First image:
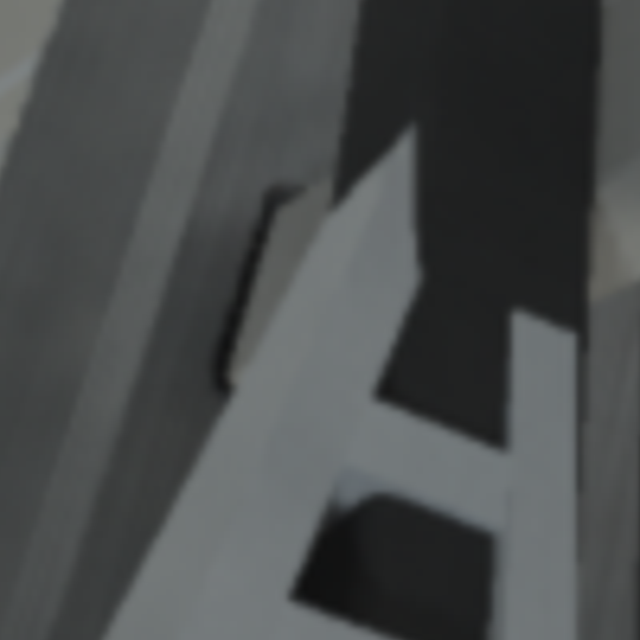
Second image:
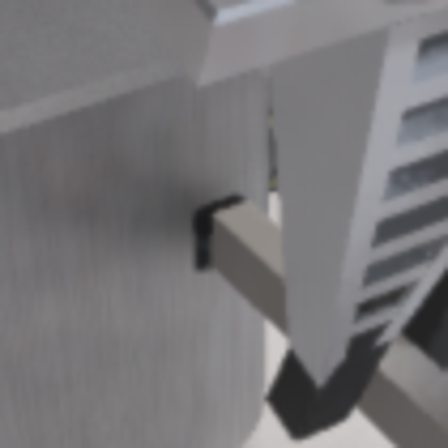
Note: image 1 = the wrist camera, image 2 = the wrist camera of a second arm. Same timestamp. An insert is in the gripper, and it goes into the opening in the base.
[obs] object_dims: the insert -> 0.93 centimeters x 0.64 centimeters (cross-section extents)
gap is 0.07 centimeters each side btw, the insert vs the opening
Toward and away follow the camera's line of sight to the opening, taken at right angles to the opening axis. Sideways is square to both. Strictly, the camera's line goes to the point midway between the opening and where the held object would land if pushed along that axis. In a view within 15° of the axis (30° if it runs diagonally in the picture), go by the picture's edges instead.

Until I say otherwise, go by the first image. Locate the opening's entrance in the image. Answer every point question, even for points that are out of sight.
(309, 311)
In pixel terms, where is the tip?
(305, 315)
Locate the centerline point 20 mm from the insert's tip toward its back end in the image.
(497, 211)
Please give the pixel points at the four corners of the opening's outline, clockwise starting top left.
(274, 184), (401, 237), (345, 441), (211, 389)
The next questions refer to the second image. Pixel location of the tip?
(230, 232)
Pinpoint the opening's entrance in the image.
(219, 234)
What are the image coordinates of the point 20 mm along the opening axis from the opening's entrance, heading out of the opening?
(303, 305)
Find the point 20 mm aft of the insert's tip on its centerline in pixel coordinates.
(315, 312)
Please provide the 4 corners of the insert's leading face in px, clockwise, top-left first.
(211, 212), (250, 198), (247, 251), (209, 265)
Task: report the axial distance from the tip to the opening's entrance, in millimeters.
1.5
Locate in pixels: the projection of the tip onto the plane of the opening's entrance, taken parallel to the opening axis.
(224, 227)
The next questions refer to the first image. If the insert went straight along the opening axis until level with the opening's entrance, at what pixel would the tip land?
(292, 321)
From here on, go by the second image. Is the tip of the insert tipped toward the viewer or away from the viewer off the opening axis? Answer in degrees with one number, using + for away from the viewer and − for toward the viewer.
-2.8
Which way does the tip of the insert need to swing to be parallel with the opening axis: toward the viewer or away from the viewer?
away
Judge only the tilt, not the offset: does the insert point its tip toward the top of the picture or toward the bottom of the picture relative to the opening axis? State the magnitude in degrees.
2.1° up
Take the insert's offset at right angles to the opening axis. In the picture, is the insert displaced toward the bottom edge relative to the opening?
No
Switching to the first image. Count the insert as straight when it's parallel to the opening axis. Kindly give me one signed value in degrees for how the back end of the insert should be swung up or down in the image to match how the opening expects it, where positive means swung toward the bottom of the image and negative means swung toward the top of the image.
+2.7°
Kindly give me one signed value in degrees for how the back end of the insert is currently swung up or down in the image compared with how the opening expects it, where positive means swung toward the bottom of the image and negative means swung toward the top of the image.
-2.7°
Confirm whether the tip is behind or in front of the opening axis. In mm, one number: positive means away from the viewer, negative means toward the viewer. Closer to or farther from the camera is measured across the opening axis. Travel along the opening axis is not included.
-1.1
